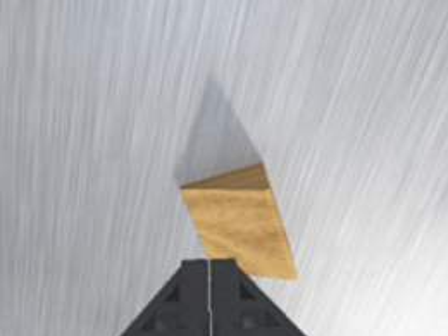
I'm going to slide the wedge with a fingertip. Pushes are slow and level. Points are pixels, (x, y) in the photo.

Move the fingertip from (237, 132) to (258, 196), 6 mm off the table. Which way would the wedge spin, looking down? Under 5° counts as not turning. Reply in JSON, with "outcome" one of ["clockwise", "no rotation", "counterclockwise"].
{"outcome": "clockwise"}
